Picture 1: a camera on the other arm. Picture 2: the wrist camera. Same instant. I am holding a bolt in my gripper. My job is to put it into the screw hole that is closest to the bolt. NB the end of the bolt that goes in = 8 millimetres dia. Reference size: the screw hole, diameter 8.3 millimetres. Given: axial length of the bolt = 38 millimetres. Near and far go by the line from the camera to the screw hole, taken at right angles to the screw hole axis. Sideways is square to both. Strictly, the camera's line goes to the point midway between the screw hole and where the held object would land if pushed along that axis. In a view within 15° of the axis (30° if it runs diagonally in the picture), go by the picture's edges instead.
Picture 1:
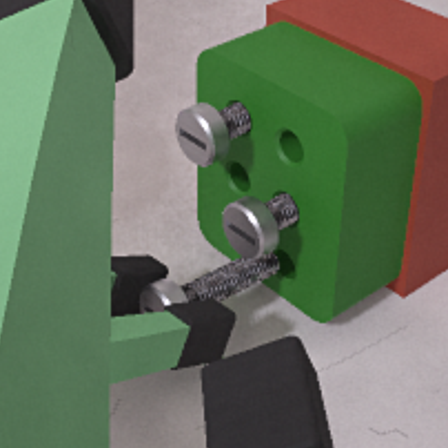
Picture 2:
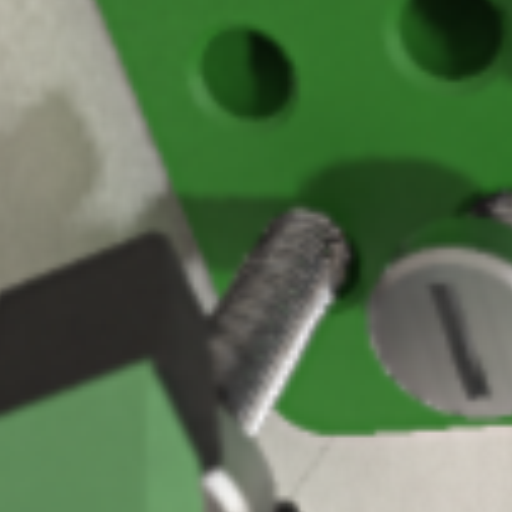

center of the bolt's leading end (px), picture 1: [269, 259]
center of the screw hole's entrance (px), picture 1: [282, 266]
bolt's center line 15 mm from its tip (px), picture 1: [226, 281]
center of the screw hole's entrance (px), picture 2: [312, 267]
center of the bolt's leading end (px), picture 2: [306, 248]
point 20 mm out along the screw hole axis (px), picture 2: [226, 396]
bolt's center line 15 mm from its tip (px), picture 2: [251, 341]
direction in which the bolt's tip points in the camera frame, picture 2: [0.34, -0.55, 0.76]
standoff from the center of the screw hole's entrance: 2.0 mm
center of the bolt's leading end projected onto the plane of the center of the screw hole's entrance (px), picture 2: [314, 236]
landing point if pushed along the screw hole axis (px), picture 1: [274, 256]
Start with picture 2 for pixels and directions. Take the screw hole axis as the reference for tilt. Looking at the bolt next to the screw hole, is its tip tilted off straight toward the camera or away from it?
Its tip is tilted off away from the camera.
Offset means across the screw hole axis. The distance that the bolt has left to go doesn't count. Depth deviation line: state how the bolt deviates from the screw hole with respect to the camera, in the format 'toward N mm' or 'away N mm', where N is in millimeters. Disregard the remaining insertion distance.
toward 3.0 mm
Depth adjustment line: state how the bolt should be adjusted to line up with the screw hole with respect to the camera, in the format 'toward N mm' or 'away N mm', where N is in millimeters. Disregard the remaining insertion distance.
away 3.0 mm
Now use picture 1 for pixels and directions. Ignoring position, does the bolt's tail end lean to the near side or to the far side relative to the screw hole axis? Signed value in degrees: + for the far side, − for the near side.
-2.5
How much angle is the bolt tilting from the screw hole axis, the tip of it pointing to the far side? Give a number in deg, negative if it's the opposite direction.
+2.5
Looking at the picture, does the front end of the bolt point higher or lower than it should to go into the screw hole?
lower
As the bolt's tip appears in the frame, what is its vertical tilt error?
Tip tilted down
